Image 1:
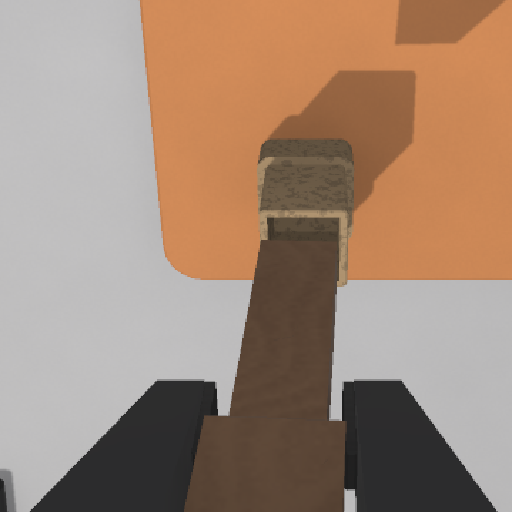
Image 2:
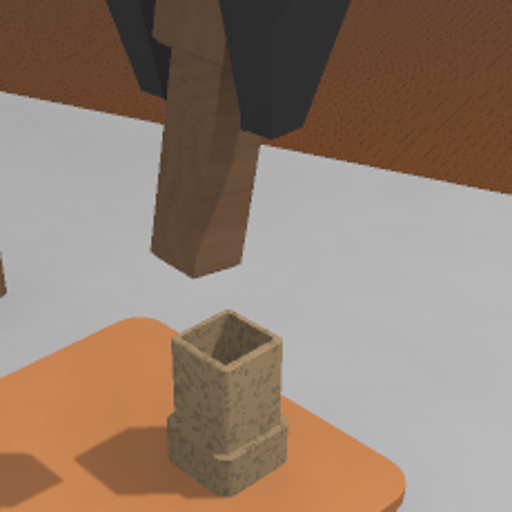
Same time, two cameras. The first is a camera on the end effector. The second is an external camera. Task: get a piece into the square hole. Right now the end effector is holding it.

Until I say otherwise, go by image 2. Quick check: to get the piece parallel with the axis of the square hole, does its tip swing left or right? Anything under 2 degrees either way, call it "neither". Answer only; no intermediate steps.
right
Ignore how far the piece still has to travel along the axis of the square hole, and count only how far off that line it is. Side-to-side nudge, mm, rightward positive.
6.7 mm
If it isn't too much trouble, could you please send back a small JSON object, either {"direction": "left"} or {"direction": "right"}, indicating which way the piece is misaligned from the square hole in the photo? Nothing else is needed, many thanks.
{"direction": "left"}
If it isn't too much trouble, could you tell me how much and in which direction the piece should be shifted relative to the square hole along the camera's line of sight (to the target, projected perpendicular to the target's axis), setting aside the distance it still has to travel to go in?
6.4 mm away from the camera
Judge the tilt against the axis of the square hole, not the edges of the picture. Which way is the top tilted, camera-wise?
Away from the camera.
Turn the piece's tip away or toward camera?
away
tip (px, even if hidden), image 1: (299, 267)
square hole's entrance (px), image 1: (303, 249)
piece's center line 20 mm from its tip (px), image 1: (291, 343)
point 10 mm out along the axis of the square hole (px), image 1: (302, 273)
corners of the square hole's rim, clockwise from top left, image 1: (266, 217), (340, 217), (339, 280), (268, 280)
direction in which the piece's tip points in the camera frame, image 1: [0.05, -0.57, 0.82]
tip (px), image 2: (195, 261)
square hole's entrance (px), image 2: (226, 337)
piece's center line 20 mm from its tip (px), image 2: (207, 170)
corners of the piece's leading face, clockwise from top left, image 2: (156, 256), (196, 245), (233, 266), (193, 279)
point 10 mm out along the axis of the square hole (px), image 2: (226, 300)
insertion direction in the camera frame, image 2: [0.03, 0.81, 0.59]
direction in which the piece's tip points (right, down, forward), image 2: [-0.11, 0.84, 0.54]
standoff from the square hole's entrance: 23.4 mm
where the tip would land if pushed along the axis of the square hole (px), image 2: (197, 354)
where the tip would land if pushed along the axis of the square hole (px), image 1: (302, 210)
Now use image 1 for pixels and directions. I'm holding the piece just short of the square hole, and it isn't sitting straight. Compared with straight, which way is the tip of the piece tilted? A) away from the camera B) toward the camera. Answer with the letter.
B
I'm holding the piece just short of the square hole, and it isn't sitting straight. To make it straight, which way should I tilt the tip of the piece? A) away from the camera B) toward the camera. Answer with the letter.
A
